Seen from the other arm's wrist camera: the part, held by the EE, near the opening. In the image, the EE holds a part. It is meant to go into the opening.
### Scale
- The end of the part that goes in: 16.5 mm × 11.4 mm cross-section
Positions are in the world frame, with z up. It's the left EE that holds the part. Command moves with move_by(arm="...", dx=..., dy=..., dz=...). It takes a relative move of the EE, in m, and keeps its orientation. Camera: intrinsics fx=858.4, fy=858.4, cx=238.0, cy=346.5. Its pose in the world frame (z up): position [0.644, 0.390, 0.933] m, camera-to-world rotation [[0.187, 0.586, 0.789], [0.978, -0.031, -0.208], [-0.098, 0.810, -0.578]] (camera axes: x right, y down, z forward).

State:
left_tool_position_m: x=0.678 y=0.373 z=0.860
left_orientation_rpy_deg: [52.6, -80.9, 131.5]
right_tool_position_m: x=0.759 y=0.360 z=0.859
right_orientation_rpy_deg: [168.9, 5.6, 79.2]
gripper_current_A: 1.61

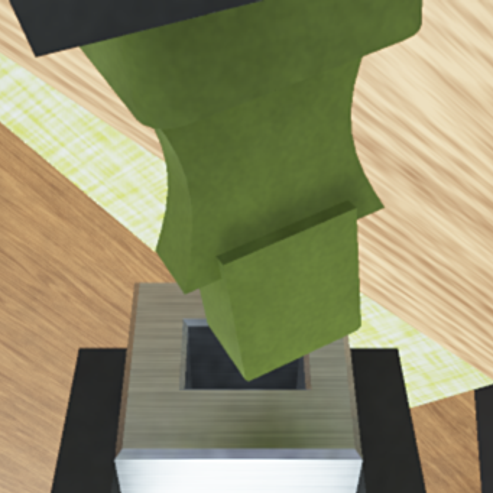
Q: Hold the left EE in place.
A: move_by(arm="left", dx=0.000, dy=0.000, dz=0.000)

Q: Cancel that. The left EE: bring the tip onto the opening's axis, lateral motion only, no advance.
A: move_by(arm="left", dx=0.000, dy=-0.006, dz=-0.006)
